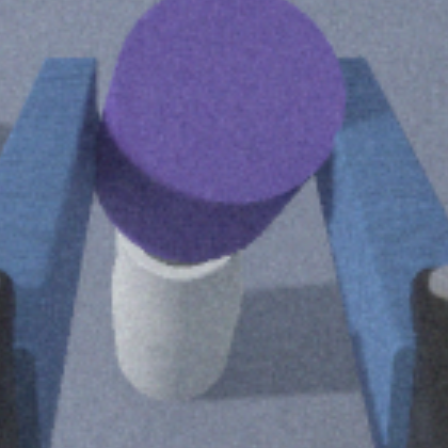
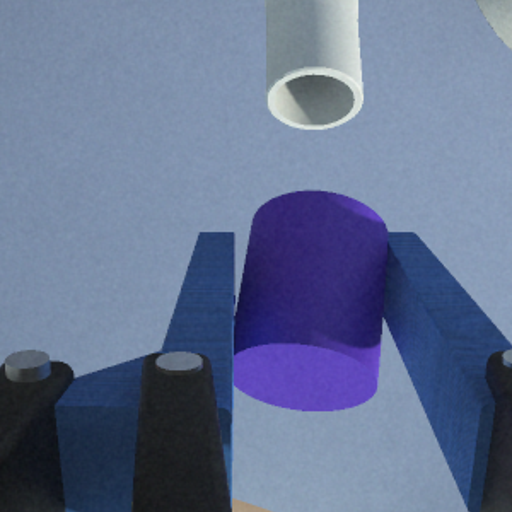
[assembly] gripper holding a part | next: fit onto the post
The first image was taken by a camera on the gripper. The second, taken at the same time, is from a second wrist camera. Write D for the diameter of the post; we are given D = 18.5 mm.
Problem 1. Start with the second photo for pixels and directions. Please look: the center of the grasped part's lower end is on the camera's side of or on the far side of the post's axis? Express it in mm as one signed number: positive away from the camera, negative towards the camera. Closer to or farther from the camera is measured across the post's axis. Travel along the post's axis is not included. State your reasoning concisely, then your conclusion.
The second photo: leading end at (320, 232), post at (314, 101)
The first photo: leading end at (189, 167), post at (182, 214)
Let g be the gap along the axis, d the offset away from the second photo's camera, and s the offset to the right in the second photo
s ≈ 0.4 mm
In the second photo it looks 21.4 mm out along the axis: 0.77 g + 0.64 d = 21.4
In the first photo it looks 5.5 mm out along the axis: 0.32 g + 0.94 d - 0.15 s = 5.5
Solving: g = 31.9 mm, d = -4.9 mm
=> -4.9
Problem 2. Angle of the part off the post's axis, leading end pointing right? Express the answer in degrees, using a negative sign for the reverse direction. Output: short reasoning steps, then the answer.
Leading end at (320, 232)
20 mm back along its center line: (306, 339)
If it were straight, that would be at (321, 344)
The difference has a component of 15.0 px left
At about 6.58 px/mm, that's 15.0 / 6.58 = 2.3 mm
Its tail end leans asin(2.3 / 20) = 7° that way, so its leading end points right
=> 7
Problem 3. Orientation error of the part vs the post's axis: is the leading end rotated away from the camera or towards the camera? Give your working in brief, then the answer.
Leading end at (320, 232)
20 mm back along its center line: (306, 339)
If it were straight, that would be at (321, 344)
The difference has a component of 4.3 px towards the camera
At about 2.63 px/mm, that's 4.3 / 2.63 = 1.6 mm
Its tail end leans asin(1.6 / 20) = 5° that way, so its leading end points away from the camera
=> Away
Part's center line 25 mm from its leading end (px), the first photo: (228, 95)
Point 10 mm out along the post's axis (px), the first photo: (184, 190)
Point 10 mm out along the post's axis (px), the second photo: (315, 143)
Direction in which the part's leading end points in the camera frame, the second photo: [0.15, -0.83, 0.54]
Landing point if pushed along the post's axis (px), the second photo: (316, 84)
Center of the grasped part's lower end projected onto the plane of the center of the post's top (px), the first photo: (182, 248)
